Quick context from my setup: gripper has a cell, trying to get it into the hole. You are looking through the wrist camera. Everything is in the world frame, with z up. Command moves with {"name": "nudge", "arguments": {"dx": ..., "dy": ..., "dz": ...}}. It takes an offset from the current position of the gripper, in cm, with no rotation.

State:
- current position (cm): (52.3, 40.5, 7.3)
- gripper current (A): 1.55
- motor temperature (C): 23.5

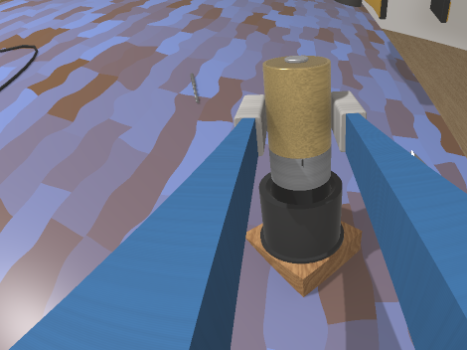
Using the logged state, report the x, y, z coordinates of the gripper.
(52.3, 40.5, 7.3)
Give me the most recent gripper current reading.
1.55 A
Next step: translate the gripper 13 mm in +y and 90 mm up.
{"name": "nudge", "arguments": {"dx": 0.0, "dy": 1.3, "dz": 9.0}}
